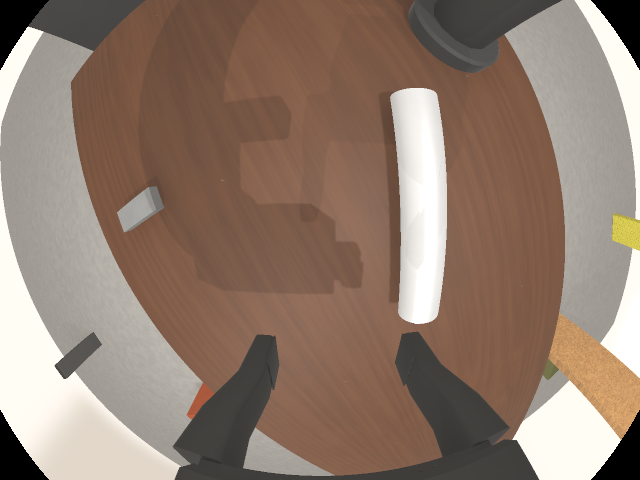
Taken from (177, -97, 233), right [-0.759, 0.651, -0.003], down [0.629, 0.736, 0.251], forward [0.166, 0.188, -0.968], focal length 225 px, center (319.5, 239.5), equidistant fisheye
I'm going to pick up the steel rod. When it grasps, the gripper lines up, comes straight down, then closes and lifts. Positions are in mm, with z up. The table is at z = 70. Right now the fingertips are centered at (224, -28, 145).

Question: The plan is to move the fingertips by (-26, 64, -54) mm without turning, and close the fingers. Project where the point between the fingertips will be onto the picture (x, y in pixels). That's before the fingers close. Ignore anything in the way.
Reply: (406, 331)

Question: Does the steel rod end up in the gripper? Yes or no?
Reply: No

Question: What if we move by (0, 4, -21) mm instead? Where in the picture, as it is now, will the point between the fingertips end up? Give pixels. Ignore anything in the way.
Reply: (340, 332)

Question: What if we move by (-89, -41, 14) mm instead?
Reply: (457, 172)

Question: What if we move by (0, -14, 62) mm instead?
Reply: (321, 456)
